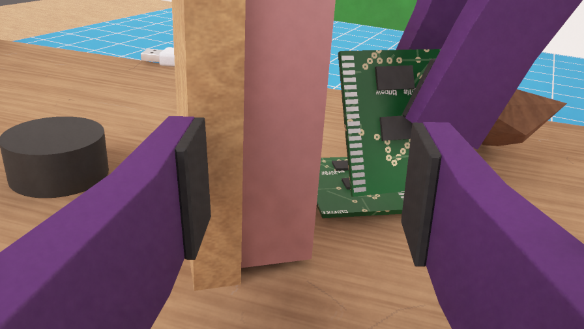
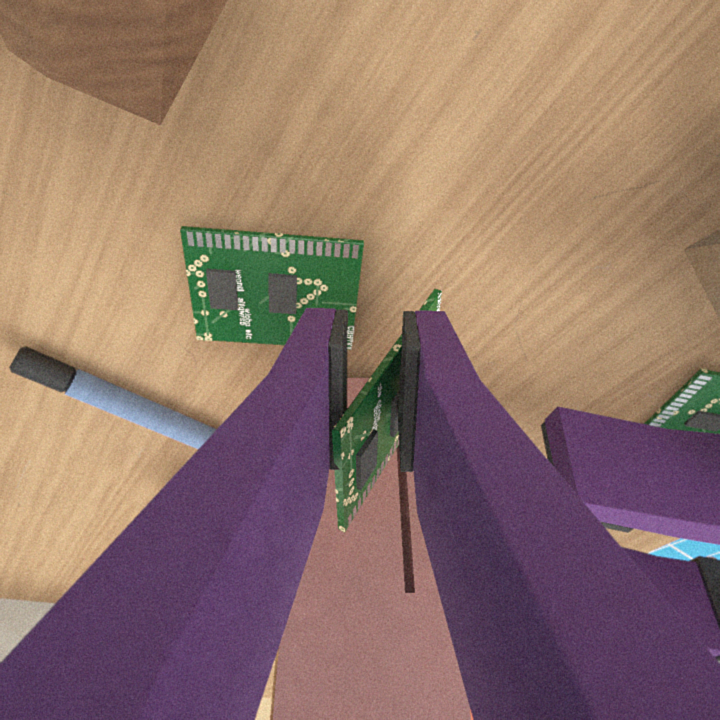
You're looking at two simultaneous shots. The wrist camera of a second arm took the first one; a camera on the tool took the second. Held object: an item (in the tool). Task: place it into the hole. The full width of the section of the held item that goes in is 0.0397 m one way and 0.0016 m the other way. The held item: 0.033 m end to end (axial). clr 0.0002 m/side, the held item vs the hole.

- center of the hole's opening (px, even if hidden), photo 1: (311, 113)
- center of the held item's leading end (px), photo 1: (345, 123)
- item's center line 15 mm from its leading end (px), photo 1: (394, 120)
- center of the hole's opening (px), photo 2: (404, 504)
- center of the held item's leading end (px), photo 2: (386, 457)
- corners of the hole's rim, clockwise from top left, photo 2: (395, 433), (403, 433), (415, 593), (404, 593)
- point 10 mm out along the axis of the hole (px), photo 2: (407, 481)
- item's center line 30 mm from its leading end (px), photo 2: (392, 364)
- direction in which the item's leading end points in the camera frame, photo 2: [0.00, 0.69, 0.73]
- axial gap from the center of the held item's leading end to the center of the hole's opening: 11.3 mm
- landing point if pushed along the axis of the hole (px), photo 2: (384, 484)
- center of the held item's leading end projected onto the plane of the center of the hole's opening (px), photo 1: (305, 126)
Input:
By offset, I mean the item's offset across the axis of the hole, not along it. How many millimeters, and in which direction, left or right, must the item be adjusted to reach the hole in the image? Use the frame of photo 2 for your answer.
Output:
5.0 mm, right
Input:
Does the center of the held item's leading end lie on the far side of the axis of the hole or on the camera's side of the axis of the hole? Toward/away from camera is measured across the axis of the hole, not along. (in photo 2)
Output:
far side
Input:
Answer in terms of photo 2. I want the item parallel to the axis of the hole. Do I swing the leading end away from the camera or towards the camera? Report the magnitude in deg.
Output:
towards, 0.3 degrees
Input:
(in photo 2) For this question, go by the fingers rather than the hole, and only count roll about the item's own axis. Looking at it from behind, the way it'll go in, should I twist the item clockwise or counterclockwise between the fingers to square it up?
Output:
counterclockwise
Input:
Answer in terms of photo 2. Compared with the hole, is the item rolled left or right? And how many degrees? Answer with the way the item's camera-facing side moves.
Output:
left, 29.2 degrees
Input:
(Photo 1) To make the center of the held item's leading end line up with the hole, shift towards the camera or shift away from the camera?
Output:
towards
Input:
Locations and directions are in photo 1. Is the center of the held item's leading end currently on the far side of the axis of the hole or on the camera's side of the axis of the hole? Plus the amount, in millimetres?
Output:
far side, 6.0 mm
